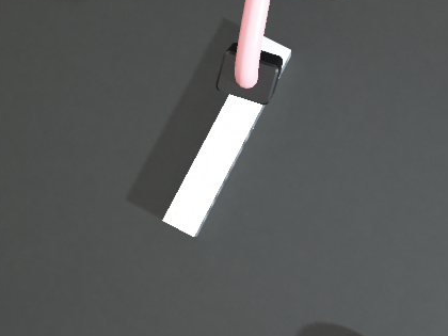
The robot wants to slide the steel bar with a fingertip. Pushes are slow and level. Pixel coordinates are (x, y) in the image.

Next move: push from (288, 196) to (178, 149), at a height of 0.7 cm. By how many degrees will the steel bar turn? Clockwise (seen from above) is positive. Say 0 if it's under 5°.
33

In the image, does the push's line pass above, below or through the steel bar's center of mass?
Below it

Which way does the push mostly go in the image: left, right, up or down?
left
